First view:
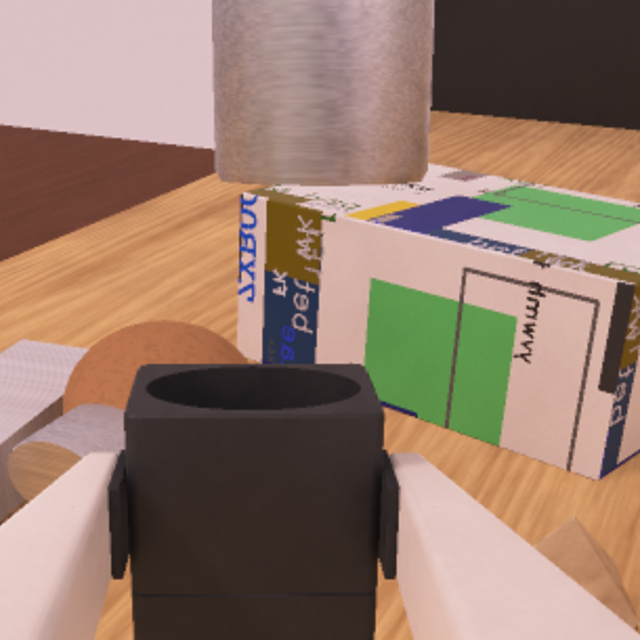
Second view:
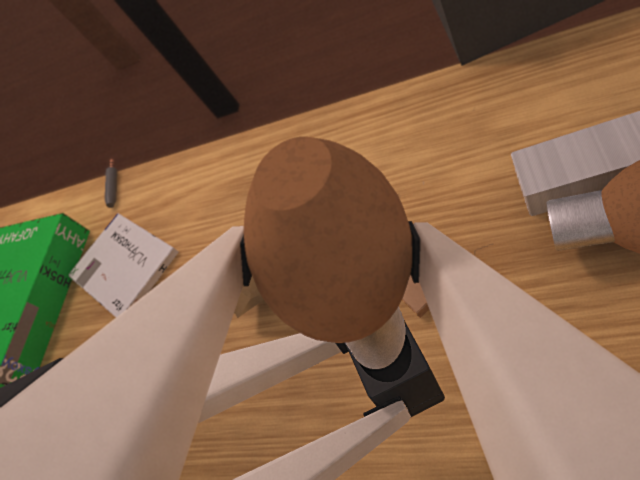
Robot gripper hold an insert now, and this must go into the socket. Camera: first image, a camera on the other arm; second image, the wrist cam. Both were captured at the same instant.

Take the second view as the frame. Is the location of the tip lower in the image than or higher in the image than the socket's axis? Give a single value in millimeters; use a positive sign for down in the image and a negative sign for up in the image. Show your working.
Tip at [377, 332], socket at [382, 347]
Gap along the axis ≈ 24.5 mm
Pushed straight in, it lands at [396, 363]
Its miss has a component of 17.7 px down in the image
Scale that way ≈ 2.66 px/mm
Offset = 17.7 / 2.66 = 6.7 mm
=> 6.7
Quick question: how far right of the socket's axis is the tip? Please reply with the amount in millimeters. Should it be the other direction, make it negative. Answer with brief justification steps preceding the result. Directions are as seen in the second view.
Tip at [377, 332], socket at [382, 347]
Gap along the axis ≈ 24.5 mm
Pushed straight in, it lands at [396, 363]
Its miss has a component of 12.8 px right
Scale that way ≈ 2.82 px/mm
Offset = 12.8 / 2.82 = 4.5 mm
=> 4.5
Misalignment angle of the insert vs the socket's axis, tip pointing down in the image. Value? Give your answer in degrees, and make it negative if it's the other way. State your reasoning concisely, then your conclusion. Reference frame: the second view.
Tip at [377, 332]
50 mm back along its center line: [326, 237]
If it were straight, that would be at [320, 242]
The difference has a component of 3.6 px up in the image
At about 3.31 px/mm, that's 3.6 / 3.31 = 1.1 mm
Its rear end leans asin(1.1 / 50) = 1° that way, so its tip points down in the image
=> 1
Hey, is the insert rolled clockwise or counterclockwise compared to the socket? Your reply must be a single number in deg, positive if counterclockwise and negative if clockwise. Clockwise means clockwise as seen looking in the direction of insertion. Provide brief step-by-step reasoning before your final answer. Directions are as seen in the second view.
Across its tip, its midline runs from [350, 336] to [404, 328]
Matched to the socket, that would run from [352, 344] to [401, 320]
So it's rolled about 20° clockwise
=> -20
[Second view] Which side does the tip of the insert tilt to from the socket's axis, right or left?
left
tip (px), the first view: [319, 180]
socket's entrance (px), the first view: [253, 386]
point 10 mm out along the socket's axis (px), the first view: [253, 306]
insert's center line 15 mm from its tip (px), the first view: [320, 42]
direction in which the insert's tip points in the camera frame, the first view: [0.01, 0.94, 0.34]
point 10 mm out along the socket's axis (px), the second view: [374, 335]
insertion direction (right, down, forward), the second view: [0.35, 0.56, 0.75]
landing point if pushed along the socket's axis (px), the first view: [315, 382]
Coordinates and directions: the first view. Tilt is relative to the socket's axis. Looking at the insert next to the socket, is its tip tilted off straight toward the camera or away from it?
Its tip is tilted off toward the camera.
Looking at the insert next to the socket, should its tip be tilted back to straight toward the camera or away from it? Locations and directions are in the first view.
Its tip should be tilted back away from the camera.
